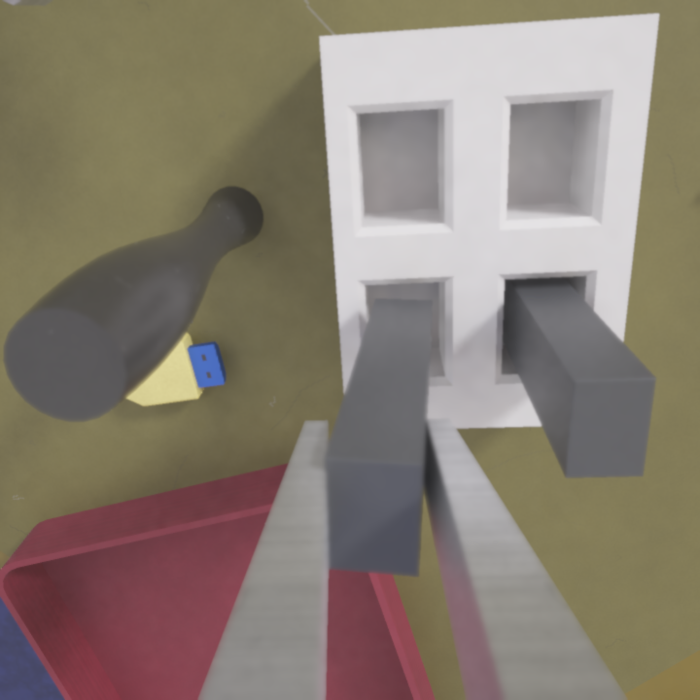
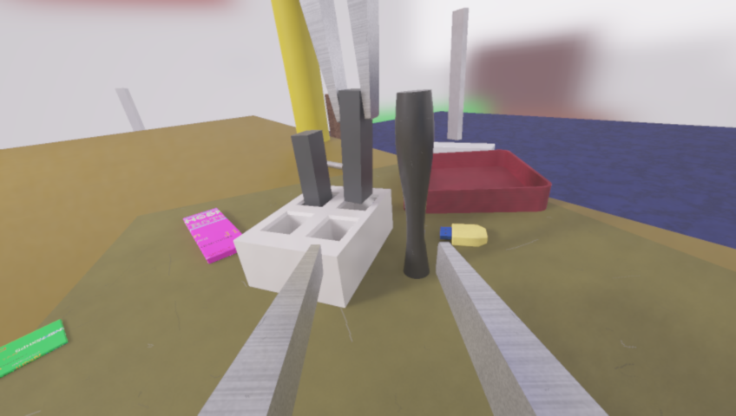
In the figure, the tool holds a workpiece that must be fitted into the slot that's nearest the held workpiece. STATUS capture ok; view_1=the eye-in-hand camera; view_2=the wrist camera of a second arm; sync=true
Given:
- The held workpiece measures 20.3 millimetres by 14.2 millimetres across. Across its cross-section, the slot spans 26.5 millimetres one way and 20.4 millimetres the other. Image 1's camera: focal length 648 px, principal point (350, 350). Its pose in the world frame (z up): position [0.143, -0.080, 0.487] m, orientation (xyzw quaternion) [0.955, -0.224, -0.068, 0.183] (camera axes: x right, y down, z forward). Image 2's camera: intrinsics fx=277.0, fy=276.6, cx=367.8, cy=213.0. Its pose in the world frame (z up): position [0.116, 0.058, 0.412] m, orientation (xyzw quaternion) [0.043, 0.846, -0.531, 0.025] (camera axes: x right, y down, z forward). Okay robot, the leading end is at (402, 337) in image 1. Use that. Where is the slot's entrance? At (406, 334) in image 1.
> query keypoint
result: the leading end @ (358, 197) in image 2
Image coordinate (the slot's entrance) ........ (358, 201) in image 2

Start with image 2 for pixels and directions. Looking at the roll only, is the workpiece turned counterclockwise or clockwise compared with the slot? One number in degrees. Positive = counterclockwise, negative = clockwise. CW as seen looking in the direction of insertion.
-3
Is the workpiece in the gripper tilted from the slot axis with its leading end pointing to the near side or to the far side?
far side
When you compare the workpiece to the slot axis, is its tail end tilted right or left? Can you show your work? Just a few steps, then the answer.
Leading end at (358, 197)
50 mm back along its center line: (357, 129)
If it were straight, that would be at (351, 129)
The difference has a component of 5.8 px right
At about 1.48 px/mm, that's 5.8 / 1.48 = 3.9 mm
Its tail end leans asin(3.9 / 50) = 4° that way, so its leading end points left
Answer: right
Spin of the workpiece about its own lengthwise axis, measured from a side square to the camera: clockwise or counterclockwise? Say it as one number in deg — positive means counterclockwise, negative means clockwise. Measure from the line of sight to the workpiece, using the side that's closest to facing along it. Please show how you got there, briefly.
Across its leading end, its midline runs from (350, 195) to (367, 198)
Square to the camera, that would run from (349, 197) to (368, 197)
So it's rolled about 26° clockwise
Answer: -26
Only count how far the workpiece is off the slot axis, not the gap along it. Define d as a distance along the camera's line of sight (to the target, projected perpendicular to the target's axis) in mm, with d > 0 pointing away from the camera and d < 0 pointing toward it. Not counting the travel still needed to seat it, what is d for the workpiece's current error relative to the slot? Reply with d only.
-1.1
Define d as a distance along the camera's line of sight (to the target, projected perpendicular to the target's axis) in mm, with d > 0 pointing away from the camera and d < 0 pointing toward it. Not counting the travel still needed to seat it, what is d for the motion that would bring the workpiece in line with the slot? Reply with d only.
1.1
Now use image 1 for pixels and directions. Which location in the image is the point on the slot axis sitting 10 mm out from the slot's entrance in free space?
(407, 349)
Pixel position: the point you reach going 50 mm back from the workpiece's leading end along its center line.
(386, 436)
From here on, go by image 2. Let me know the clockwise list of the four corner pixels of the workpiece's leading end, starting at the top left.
(344, 201), (356, 191), (372, 193), (361, 204)
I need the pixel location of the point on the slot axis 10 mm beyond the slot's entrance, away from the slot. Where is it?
(357, 189)
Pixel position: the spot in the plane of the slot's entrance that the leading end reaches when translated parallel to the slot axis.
(359, 201)
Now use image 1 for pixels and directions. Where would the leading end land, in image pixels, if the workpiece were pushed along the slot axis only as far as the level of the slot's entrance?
(402, 332)
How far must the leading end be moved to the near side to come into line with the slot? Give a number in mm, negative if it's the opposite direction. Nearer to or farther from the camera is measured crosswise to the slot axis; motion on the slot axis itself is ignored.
-0.8
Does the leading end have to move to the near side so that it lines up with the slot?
no
